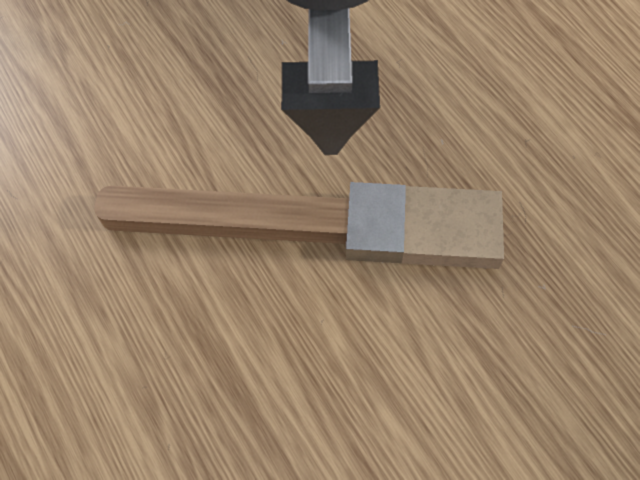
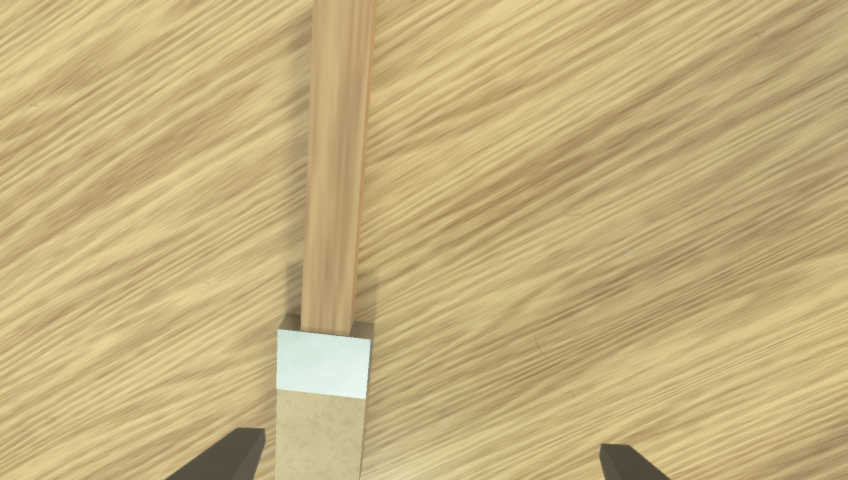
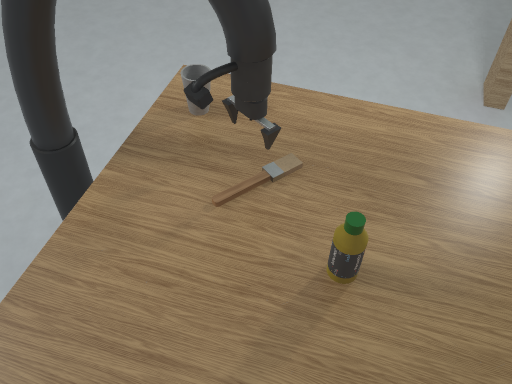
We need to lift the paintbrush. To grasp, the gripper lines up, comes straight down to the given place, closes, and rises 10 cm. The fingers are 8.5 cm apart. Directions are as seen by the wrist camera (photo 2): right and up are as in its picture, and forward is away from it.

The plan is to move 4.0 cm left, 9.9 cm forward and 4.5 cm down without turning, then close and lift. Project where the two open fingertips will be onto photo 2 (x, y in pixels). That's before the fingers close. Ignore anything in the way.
(235, 461) and (434, 470)

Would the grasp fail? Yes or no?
No
